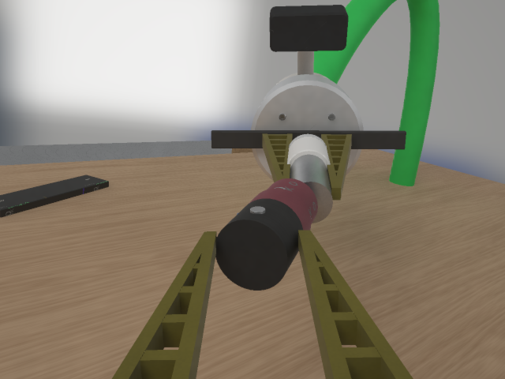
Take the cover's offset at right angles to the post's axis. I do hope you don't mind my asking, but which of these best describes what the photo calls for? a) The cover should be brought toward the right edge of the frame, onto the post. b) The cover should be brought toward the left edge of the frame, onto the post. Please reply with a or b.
a

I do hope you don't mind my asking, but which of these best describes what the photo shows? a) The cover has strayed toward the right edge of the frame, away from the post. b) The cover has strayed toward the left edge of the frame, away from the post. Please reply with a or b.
b

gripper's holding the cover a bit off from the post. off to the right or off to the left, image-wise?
to the left

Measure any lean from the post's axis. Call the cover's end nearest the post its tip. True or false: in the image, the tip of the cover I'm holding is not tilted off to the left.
True

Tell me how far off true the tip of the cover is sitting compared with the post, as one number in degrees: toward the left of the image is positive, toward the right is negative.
-14.4°

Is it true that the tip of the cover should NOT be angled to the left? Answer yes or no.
no
